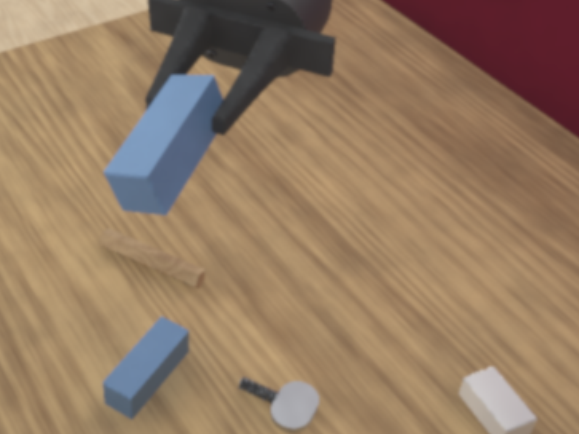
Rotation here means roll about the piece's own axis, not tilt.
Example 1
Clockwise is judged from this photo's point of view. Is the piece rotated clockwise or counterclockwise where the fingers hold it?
counterclockwise
